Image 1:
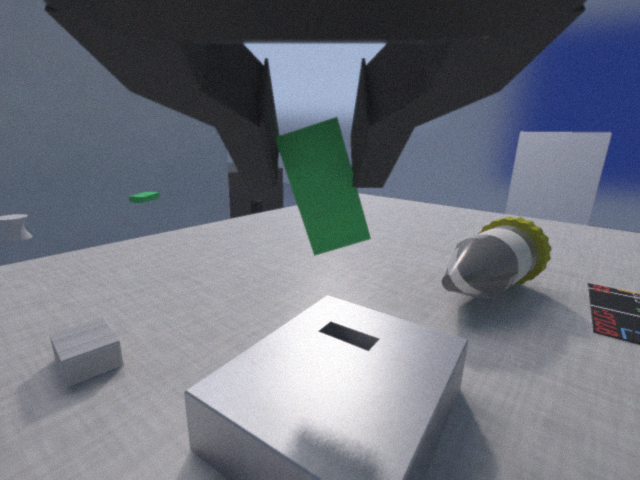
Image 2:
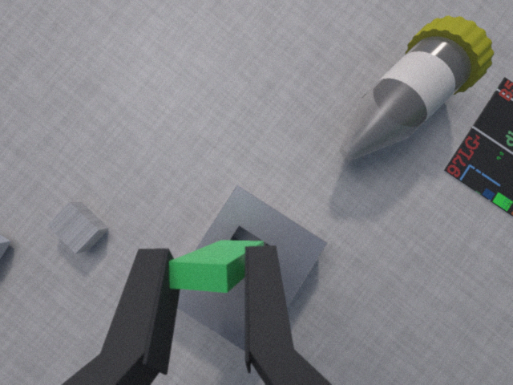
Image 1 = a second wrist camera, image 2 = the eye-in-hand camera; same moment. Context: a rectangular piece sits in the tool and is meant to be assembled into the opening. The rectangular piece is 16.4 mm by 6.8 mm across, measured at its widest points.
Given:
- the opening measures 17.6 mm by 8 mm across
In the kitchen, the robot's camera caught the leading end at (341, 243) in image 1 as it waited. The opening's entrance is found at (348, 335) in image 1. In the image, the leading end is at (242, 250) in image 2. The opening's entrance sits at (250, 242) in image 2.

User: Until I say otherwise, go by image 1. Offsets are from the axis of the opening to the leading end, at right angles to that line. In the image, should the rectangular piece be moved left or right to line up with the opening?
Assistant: Right
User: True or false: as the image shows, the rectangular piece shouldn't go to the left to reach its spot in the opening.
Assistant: True
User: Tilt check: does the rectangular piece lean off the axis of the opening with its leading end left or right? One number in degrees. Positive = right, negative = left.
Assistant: 18
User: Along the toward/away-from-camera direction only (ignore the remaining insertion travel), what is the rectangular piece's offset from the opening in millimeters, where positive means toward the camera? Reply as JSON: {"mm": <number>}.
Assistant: {"mm": -2}
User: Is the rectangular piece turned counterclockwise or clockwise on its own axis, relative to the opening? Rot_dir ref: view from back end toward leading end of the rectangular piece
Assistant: counterclockwise
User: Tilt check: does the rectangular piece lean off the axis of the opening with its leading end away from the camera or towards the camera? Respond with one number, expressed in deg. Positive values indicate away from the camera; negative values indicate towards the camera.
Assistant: 3
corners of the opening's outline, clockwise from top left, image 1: (316, 331), (330, 320), (380, 338), (368, 351)
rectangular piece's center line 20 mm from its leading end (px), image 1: (321, 176)
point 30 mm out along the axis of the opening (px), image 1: (353, 241)
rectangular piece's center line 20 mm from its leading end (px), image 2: (218, 263)
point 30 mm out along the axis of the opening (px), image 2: (250, 255)
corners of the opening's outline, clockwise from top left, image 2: (239, 225), (270, 245), (261, 260), (229, 239)
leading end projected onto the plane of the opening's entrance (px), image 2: (243, 238)
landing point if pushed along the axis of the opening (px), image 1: (337, 331)
